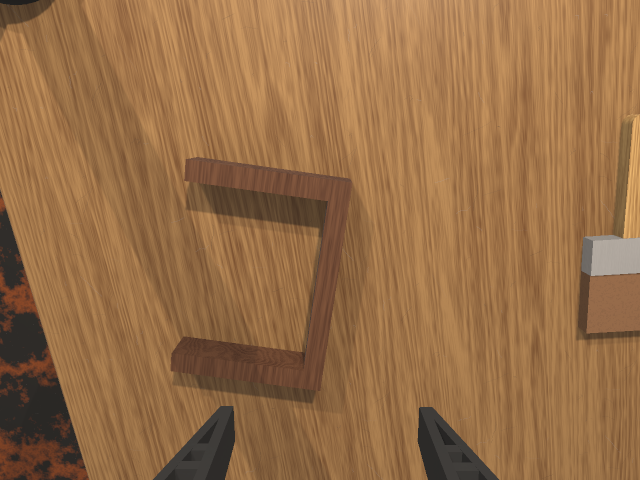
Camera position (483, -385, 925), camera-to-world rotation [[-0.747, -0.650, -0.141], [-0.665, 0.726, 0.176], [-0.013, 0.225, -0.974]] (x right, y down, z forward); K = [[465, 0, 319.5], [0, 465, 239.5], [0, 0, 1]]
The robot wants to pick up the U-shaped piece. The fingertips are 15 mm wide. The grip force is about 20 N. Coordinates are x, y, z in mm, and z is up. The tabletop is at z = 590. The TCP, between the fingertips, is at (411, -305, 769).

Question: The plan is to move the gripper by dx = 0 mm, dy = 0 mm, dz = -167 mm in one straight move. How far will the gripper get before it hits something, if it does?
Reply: All the way
